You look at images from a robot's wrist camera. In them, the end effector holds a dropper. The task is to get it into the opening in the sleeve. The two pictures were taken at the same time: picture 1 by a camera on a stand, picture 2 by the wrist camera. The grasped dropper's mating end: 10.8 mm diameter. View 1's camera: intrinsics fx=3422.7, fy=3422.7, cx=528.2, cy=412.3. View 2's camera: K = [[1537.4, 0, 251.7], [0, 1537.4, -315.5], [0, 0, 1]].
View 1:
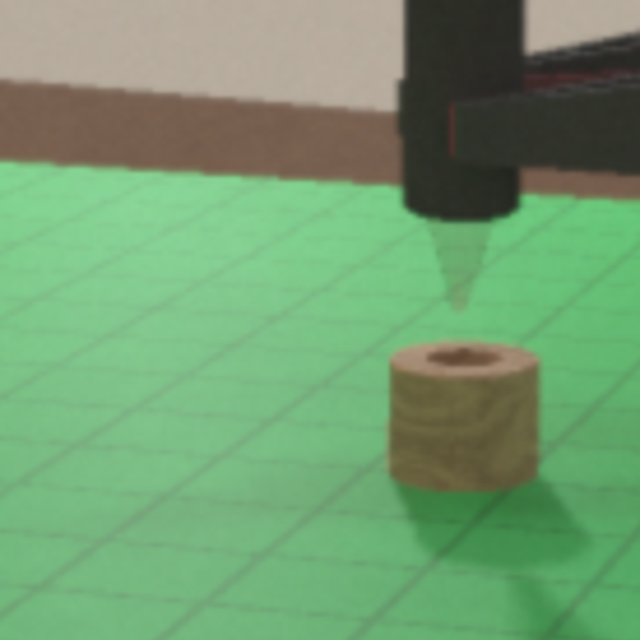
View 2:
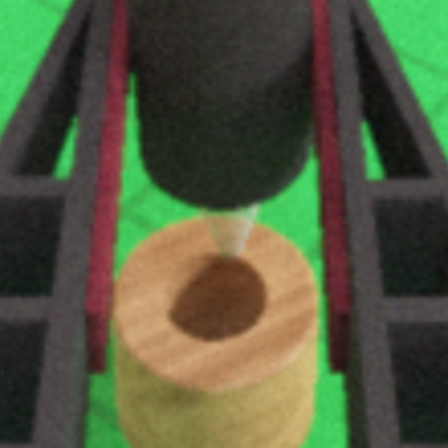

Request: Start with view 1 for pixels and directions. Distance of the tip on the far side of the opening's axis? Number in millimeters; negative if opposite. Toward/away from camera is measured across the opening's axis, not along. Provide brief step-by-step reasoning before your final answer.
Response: View 1: tip at (458,310), opening at (464,357)
View 2: tip at (231,250), opening at (214,295)
Let g be the gap along the axis, d the offset away from view 1's camera, and s the offset to the right in view 1
s ≈ -0.9 mm
In view 1 it looks 7.0 mm out along the axis: 0.97 g + 0.23 d = 7.0
In view 2 it looks 1.8 mm across the axis (right is positive): 0.93 d - 0.37 s = 1.8
Solving: g = 6.8 mm, d = 1.6 mm
Final answer: 1.6
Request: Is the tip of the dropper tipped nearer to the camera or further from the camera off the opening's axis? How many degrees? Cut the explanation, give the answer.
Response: 2° further
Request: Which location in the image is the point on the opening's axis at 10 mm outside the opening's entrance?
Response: (465,291)
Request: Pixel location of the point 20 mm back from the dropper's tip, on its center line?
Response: (461,178)
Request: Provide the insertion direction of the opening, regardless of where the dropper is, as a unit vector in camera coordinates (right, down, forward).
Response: [-0.01, 0.97, 0.25]
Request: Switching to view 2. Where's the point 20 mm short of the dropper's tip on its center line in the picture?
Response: (224,114)
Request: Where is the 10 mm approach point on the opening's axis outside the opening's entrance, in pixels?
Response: (214,232)
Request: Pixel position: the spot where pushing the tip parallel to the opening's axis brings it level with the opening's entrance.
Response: (231,293)
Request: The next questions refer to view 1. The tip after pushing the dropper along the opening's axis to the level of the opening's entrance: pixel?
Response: (458,355)
